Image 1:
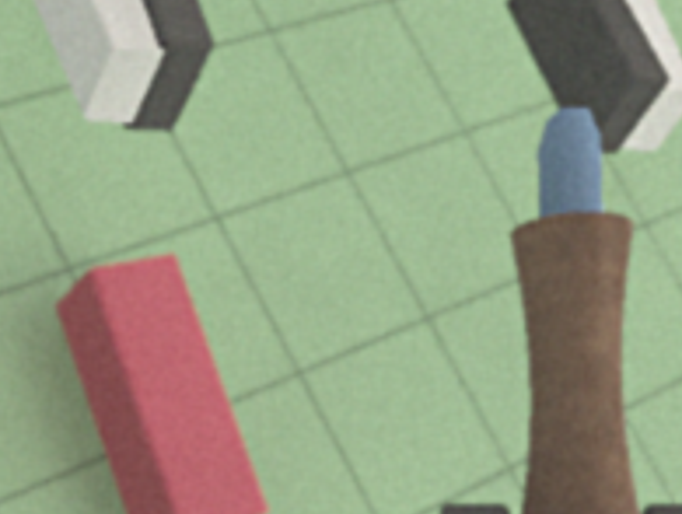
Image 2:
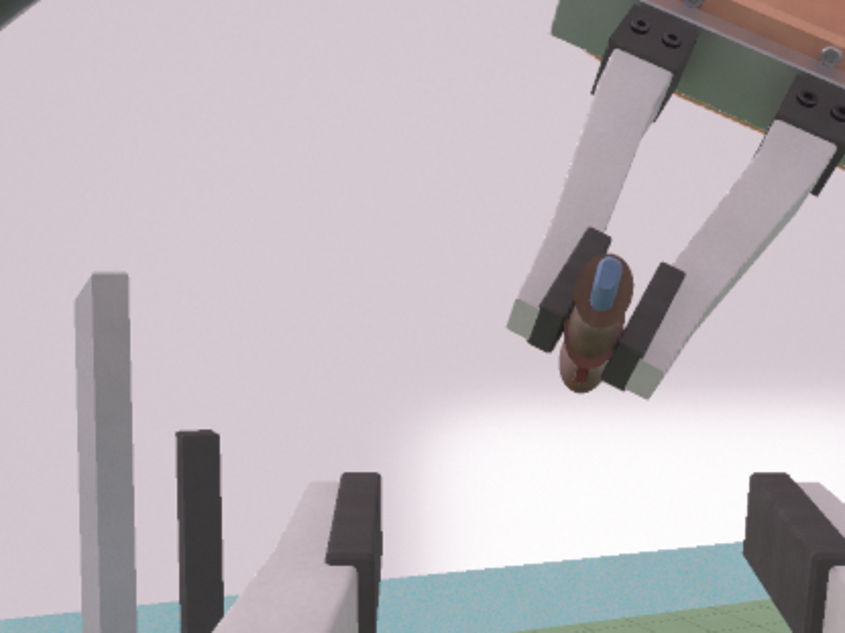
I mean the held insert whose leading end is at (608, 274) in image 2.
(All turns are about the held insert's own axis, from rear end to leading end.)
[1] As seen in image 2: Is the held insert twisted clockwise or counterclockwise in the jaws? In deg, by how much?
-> counterclockwise, 13°
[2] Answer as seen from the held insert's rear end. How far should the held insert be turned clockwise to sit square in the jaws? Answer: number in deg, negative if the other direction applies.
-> -13
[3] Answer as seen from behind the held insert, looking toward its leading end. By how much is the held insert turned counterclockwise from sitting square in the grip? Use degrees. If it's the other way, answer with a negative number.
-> -13
